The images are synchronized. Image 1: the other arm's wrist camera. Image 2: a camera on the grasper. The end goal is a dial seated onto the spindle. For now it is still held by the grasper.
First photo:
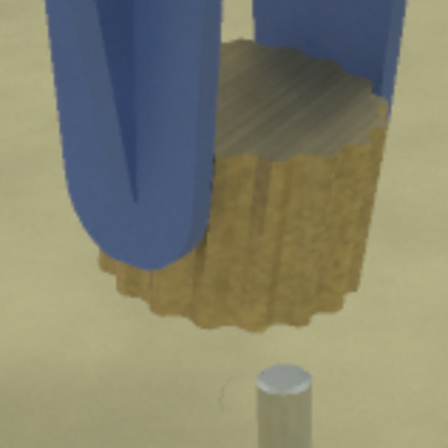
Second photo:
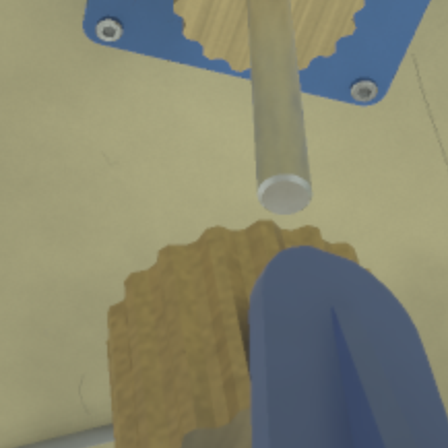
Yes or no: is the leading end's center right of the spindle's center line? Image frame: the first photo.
No

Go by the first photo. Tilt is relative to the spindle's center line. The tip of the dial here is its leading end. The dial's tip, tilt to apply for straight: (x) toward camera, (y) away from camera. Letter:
x

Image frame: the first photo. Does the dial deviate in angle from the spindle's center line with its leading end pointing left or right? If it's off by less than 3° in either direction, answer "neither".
Left

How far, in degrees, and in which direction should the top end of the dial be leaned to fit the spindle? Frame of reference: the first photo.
8.1° to the left

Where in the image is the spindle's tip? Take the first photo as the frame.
(283, 376)

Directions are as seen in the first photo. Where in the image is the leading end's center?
(229, 259)

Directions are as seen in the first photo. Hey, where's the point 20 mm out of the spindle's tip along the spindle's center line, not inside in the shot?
(280, 240)

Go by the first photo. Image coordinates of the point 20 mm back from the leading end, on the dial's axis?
(246, 111)

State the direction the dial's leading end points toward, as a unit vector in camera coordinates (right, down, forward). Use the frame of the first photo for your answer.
[-0.10, 0.78, 0.62]

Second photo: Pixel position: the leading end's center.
(242, 316)

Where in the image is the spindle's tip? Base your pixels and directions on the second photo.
(285, 198)

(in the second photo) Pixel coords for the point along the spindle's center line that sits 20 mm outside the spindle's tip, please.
(295, 323)

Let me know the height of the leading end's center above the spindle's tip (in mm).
17.8 mm

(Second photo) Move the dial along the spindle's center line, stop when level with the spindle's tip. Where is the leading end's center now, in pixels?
(238, 206)

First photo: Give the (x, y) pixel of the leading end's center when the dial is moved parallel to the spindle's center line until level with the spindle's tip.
(234, 379)

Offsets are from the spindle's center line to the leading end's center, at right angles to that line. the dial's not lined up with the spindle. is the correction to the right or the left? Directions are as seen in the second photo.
to the right

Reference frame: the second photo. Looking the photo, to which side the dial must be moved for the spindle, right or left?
Right
